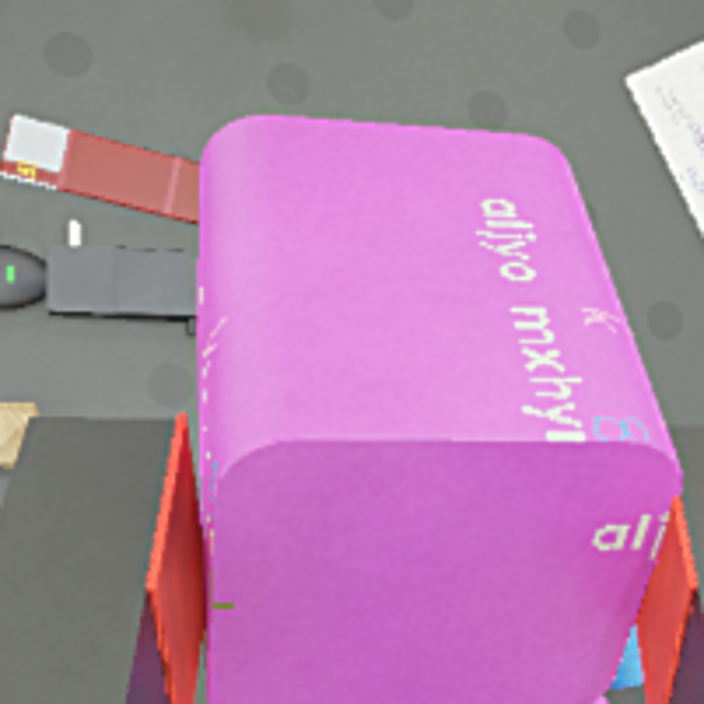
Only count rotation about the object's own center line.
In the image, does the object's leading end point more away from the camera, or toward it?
away

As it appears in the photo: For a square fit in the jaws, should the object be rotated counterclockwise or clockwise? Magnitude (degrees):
6° counterclockwise

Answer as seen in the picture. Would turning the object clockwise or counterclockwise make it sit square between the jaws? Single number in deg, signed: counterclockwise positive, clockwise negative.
6
